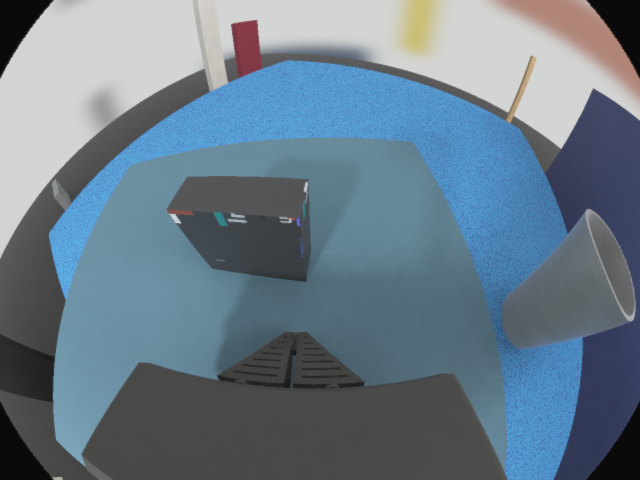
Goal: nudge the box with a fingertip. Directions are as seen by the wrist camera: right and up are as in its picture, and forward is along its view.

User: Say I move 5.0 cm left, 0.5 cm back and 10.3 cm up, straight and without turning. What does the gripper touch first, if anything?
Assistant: The box
